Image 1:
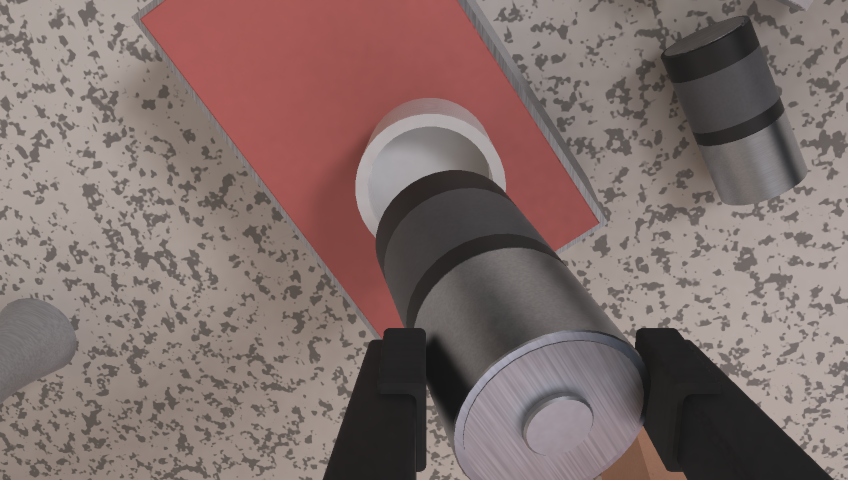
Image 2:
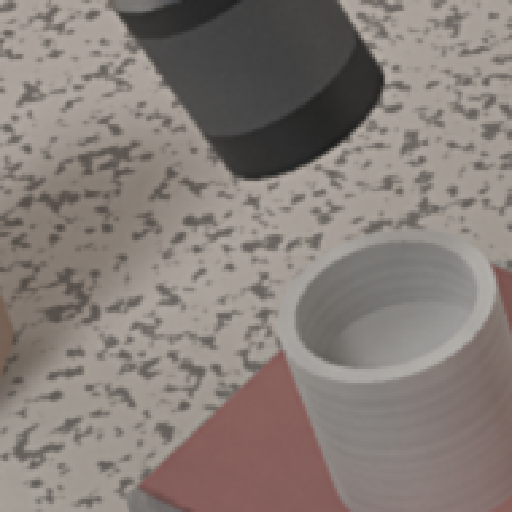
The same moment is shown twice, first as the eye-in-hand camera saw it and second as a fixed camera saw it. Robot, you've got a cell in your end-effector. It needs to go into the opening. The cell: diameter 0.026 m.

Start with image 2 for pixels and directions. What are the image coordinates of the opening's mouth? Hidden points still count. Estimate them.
(386, 303)
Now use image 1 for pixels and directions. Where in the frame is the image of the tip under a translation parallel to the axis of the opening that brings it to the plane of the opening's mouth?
(442, 192)
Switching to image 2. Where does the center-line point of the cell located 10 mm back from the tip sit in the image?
(267, 64)
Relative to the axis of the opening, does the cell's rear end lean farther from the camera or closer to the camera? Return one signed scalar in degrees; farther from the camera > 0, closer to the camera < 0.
10
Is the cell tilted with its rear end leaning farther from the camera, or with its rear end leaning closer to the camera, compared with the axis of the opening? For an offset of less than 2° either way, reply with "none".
farther
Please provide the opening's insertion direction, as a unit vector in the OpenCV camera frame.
[0.12, 0.64, 0.76]
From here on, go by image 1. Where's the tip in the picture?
(446, 237)
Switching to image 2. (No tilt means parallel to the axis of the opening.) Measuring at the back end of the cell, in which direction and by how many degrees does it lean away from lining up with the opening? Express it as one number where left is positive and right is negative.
+14°
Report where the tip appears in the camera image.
(305, 120)
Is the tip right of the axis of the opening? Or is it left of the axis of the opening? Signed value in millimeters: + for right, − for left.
-3
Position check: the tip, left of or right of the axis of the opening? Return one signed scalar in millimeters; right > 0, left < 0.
-3
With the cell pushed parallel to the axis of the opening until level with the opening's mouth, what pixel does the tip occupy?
(368, 306)
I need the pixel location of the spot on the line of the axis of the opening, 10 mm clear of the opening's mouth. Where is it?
(369, 253)
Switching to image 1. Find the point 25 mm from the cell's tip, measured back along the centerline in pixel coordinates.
(491, 311)
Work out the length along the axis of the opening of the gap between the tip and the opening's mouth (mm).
36
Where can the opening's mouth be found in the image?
(430, 189)
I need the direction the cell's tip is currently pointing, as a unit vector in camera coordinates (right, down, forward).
[-0.24, -0.45, 0.86]
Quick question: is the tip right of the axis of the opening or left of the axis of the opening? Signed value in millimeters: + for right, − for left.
3
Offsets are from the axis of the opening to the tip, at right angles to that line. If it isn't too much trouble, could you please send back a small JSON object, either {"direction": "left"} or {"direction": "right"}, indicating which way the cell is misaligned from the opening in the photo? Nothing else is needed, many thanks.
{"direction": "right"}
